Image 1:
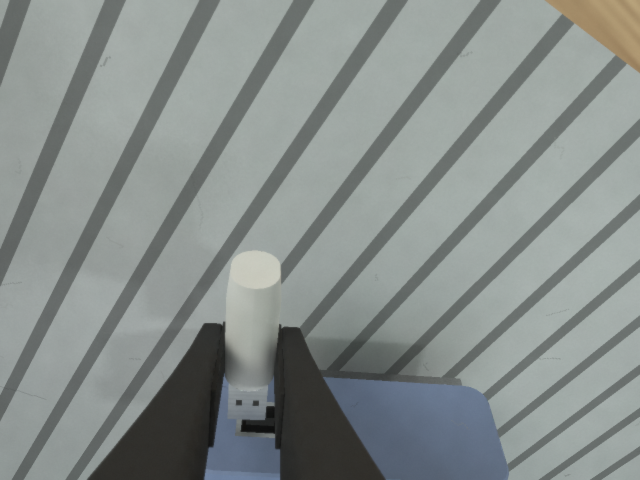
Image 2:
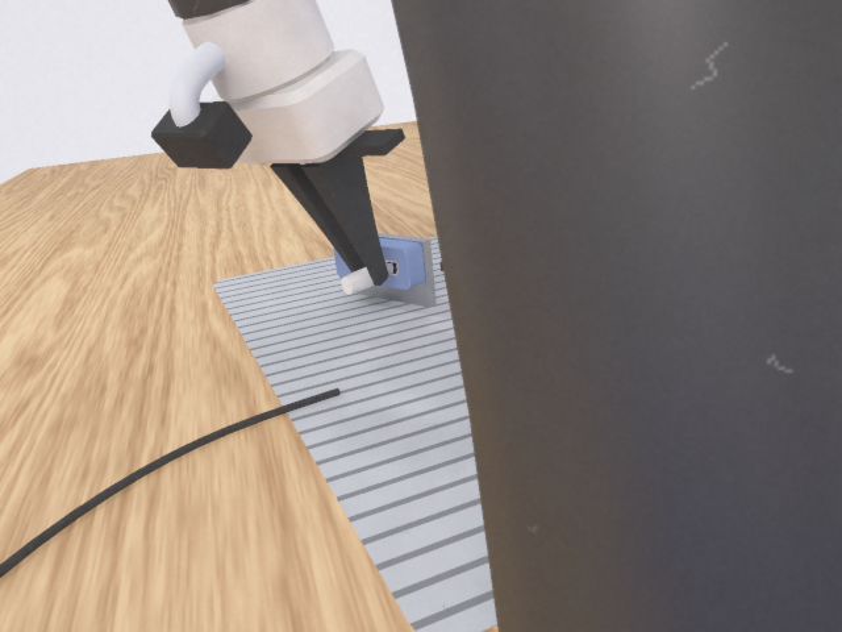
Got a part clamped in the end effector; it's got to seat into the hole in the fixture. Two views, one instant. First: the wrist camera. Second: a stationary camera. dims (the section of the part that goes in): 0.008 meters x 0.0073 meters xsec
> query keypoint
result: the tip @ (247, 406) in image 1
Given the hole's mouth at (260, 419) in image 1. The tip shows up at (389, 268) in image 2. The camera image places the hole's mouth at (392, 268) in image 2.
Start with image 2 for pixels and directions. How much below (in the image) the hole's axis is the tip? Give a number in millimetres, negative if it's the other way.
-0.5
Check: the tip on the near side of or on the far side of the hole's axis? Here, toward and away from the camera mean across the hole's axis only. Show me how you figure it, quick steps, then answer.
Image 2: tip at (389, 268), hole at (392, 268)
Image 1: tip at (247, 406), hole at (260, 419)
Let g be the gap along the axis, d the offset away from image 2's camera, and s the offset downward in image 2
s ≈ -0.5 mm
In image 2 it looks 2.0 mm out along the axis: 0.72 g + 0.69 d = 2.0
In image 1 it looks -3.1 mm across the axis (right is positive): 0.92 d - 0.39 s = -3.1
Solving: g = 6.2 mm, d = -3.6 mm
Answer: Near side
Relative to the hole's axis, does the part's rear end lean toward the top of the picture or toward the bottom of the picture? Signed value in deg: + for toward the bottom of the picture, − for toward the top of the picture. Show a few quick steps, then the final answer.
Tip at (389, 268)
30 mm back along its center line: (356, 281)
If it were straight, that would be at (357, 281)
The difference has a component of 0.3 px toward the top of the picture
At about 1.61 px/mm, that's 0.3 / 1.61 = 0.2 mm
Its rear end leans asin(0.2 / 30) = 0° that way
Answer: 0
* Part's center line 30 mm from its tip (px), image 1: (253, 304)
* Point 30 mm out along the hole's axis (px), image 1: (268, 322)
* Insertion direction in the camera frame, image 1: [-0.11, 0.81, 0.58]
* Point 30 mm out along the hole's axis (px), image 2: (360, 281)
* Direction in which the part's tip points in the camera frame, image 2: [0.64, -0.32, 0.70]
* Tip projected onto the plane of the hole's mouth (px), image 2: (395, 265)
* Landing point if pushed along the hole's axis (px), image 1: (246, 424)
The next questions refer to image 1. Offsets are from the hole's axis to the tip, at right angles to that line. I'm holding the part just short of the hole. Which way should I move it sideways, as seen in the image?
Right.
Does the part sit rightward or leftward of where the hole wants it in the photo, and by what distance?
Leftward, 3.2 mm
